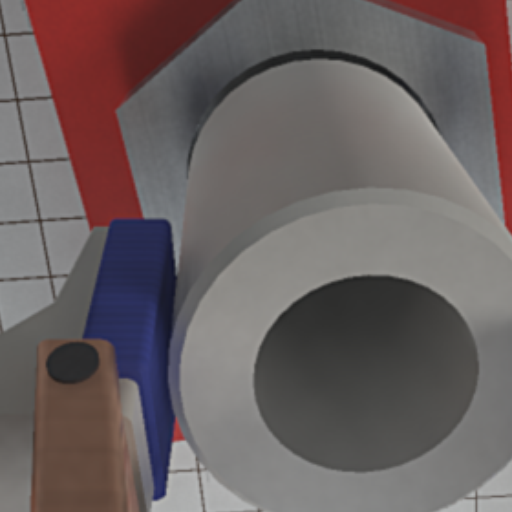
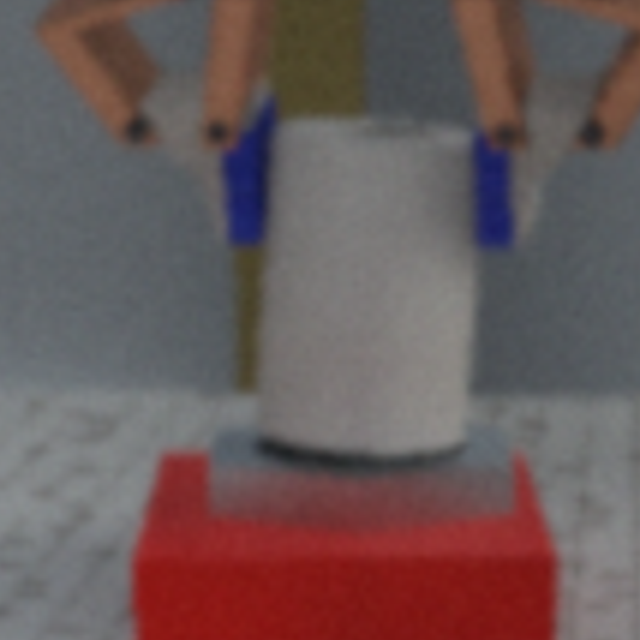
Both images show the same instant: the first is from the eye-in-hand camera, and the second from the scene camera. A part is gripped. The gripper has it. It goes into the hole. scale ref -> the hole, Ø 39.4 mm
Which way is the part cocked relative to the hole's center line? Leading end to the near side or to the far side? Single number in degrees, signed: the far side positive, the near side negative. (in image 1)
0
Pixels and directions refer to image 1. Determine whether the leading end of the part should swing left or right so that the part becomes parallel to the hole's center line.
right
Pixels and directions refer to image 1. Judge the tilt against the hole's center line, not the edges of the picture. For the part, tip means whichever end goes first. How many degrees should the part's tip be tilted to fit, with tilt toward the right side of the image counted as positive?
4°
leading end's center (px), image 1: [317, 186]
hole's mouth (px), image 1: [316, 178]
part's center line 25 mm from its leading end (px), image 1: [334, 253]
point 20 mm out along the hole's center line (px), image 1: [319, 228]
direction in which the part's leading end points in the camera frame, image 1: [-0.08, -0.38, 0.92]
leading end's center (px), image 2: [359, 430]
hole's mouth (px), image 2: [359, 445]
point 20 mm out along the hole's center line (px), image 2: [359, 337]
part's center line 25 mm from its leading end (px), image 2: [368, 296]
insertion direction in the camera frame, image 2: [0.01, 0.98, 0.21]
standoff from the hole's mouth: 2.8 mm
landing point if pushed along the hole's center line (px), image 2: [359, 445]
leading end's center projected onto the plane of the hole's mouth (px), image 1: [316, 180]
